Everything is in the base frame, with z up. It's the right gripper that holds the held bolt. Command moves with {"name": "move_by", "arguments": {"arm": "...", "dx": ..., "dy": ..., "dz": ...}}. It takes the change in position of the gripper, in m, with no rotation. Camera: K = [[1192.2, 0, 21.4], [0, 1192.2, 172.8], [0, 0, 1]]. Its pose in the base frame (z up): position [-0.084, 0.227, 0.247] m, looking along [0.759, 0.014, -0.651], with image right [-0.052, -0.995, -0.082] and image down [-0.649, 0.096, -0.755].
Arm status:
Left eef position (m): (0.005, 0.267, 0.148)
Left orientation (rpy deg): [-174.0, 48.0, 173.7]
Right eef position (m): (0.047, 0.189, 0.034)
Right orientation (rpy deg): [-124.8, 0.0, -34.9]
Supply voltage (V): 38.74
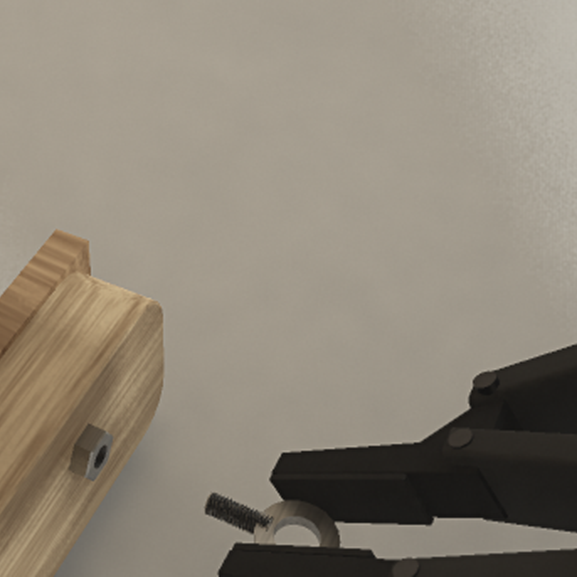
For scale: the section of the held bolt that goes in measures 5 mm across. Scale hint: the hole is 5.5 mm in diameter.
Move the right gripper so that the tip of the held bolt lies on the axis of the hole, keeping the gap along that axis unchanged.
{"name": "move_by", "arguments": {"arm": "right", "dx": 0.000, "dy": 0.000, "dz": -0.001}}
